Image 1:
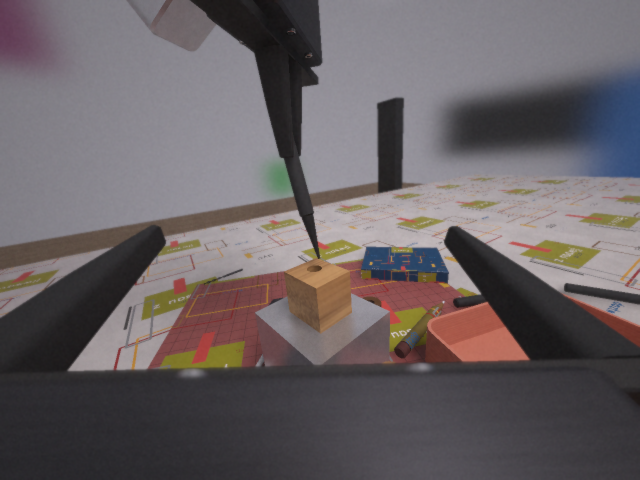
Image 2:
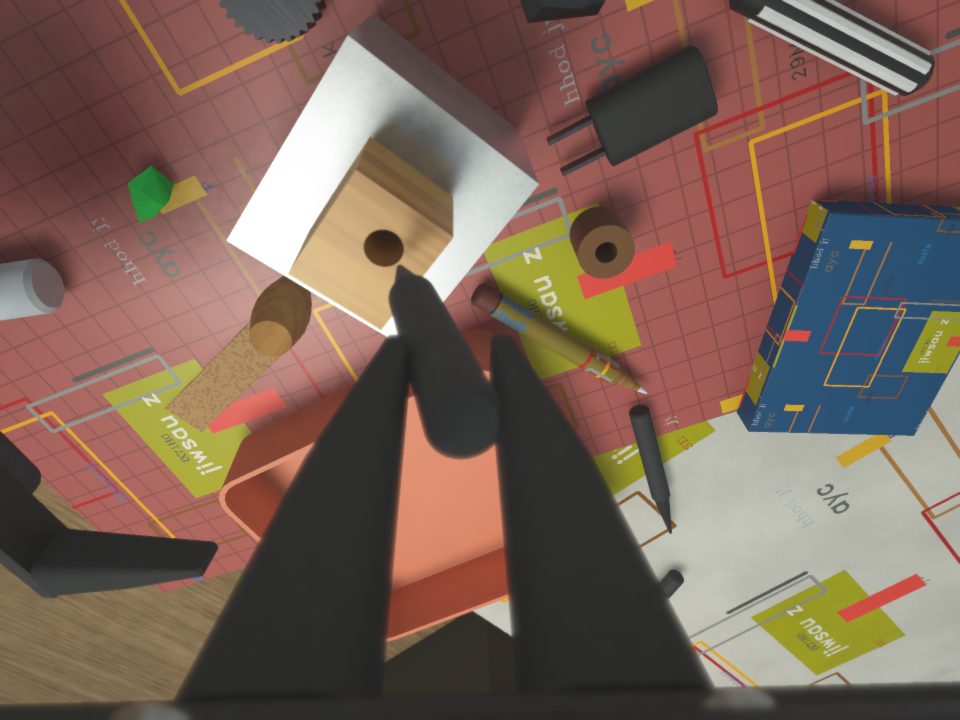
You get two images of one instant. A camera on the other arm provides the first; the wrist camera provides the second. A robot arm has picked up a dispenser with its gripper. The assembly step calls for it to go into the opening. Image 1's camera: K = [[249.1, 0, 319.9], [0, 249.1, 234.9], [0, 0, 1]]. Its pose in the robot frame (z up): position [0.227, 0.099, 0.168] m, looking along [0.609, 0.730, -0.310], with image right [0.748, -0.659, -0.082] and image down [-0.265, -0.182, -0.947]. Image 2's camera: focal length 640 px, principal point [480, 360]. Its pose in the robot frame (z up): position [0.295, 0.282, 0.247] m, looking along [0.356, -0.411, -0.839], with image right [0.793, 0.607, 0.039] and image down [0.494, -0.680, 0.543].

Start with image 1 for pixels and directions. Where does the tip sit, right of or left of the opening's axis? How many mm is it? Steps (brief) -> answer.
Tip at [319, 258], opening at [314, 268]
Gap along the axis ≈ 5.4 mm
Pushed straight in, it lands at [319, 265]
Its miss has a component of 5.6 px right
Scale that way ≈ 1.48 px/mm
Offset = 5.6 / 1.48 = 3.8 mm
So: right, 3.8 mm
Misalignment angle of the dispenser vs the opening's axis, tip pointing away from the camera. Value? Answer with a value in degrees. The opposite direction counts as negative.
-12
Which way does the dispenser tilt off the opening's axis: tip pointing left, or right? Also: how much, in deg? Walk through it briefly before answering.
Tip at [319, 258]
50 mm back along its center line: [299, 186]
If it were straight, that would be at [312, 184]
The difference has a component of 13.5 px left
At about 1.57 px/mm, that's 13.5 / 1.57 = 8.6 mm
Its rear end leans asin(8.6 / 50) = 10° that way, so its tip points right
So: right, 10 deg
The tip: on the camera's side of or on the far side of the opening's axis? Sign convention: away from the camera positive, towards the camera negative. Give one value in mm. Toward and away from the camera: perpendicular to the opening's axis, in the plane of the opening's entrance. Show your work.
Image 1: tip at [319, 258], opening at [314, 268]
Image 2: tip at [400, 267], opening at [383, 248]
Let g be the gap along the axis, d the offset away from image 1's camera, and s the offset to the right in image 1
s ≈ 3.8 mm
In image 1 it looks 6.4 mm out along the axis: 0.9 g + 0.43 d - 0.01 s = 6.4
In image 2 it looks 4.9 mm across the axis (right is positive): 0.86 d + 0.5 s = 4.9
Solving: g = 5.5 mm, d = 3.5 mm
So: 3.5
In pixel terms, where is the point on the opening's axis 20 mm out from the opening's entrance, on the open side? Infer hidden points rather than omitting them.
[311, 240]
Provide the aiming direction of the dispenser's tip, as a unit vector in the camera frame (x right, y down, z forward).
[0.26, 0.96, 0.10]
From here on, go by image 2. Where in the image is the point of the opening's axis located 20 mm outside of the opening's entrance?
[376, 283]
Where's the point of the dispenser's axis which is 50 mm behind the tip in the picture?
[424, 325]
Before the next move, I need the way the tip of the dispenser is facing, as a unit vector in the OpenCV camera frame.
[-0.20, -0.34, 0.92]
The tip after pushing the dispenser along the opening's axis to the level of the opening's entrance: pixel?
[401, 258]
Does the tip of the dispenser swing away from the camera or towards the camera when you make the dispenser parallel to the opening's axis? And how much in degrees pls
towards, 15 deg
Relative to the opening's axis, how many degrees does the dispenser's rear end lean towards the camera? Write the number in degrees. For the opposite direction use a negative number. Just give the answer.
15
